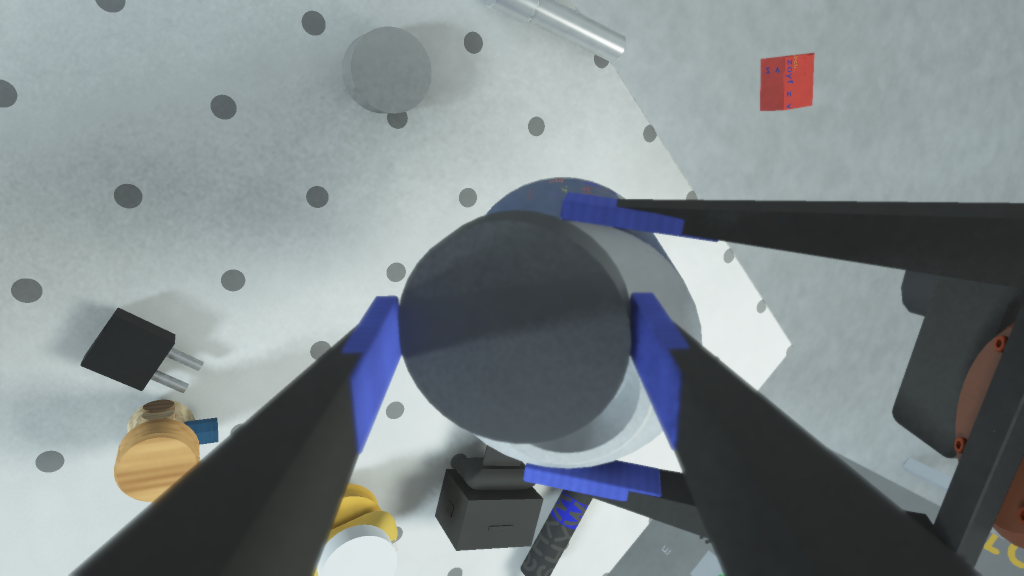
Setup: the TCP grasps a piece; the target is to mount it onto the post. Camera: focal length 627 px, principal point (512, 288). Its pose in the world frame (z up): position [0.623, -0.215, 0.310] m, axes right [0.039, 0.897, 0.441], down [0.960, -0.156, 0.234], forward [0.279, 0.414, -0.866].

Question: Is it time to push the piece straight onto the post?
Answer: No. Tilt the piece's back end 8° right, pivoting on its leading end. Shift the piece 11.6 mm right and 21.9 mm farther from the camera. Then guide it straight on.
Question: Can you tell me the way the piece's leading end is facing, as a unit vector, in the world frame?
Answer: [-0.01, 0.61, -0.79]
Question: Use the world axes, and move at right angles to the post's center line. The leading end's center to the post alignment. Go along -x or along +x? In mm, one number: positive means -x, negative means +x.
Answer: -22.5
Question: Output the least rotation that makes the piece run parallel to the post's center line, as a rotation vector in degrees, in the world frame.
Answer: [-8, 1, 1]
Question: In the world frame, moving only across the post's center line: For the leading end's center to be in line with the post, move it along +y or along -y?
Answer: +y
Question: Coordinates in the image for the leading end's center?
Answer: (521, 318)
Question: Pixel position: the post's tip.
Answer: (566, 389)
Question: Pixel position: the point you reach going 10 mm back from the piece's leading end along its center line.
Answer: (512, 333)
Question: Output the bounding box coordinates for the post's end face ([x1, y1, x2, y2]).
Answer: [480, 309, 652, 463]
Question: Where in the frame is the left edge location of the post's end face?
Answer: (480, 385)
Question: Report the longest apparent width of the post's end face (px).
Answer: 172 px
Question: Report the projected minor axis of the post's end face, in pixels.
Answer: 153 px
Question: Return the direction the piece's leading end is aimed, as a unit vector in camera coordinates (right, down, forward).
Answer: [0.20, -0.29, 0.94]
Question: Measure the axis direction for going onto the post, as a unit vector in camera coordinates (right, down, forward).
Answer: [0.06, -0.32, 0.95]
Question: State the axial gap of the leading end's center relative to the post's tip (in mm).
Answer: 7.2 mm
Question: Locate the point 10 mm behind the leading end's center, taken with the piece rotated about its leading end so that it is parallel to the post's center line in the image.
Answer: (518, 334)
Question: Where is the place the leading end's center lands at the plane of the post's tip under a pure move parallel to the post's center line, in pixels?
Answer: (522, 307)
